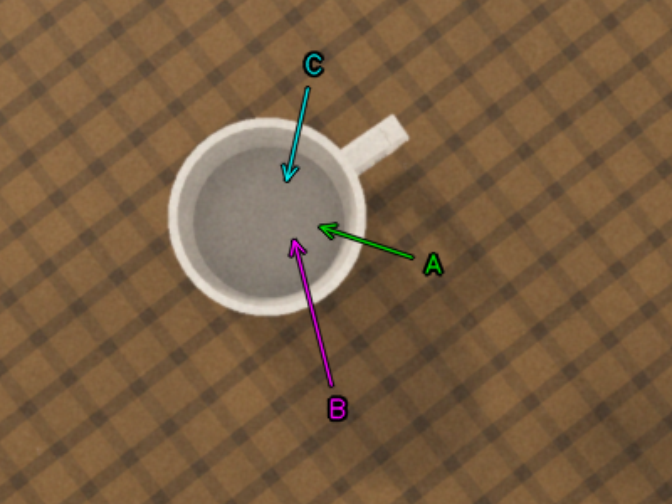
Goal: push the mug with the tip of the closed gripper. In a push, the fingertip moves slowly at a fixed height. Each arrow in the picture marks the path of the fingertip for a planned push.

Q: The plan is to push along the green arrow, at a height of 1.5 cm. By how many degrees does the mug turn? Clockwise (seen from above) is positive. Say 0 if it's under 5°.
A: 0

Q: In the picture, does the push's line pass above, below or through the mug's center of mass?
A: Through it

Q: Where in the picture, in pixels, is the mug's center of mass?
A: (279, 212)

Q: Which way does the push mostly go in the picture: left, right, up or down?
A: left

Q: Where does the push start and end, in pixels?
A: From (412, 257) to (321, 227)
